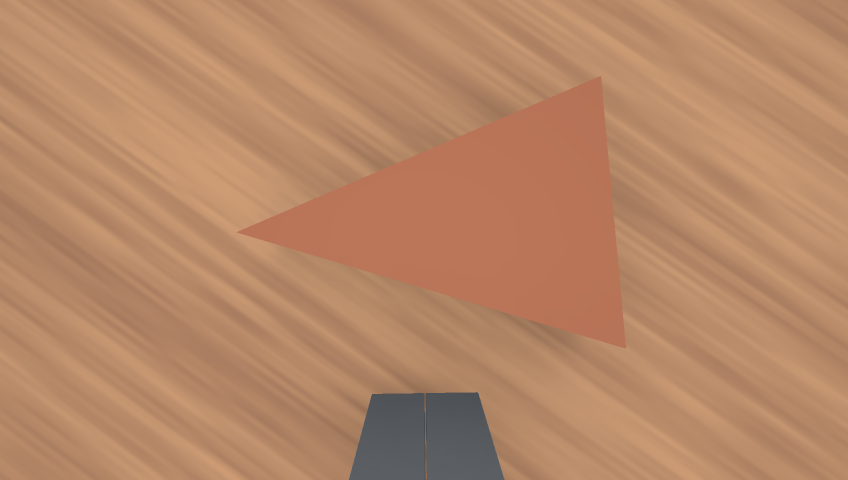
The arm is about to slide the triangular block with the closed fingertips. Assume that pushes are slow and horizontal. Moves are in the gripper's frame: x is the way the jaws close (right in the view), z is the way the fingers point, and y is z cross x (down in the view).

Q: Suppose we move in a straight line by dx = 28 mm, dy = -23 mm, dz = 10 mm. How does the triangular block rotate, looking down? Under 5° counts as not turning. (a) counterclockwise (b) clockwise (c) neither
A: a
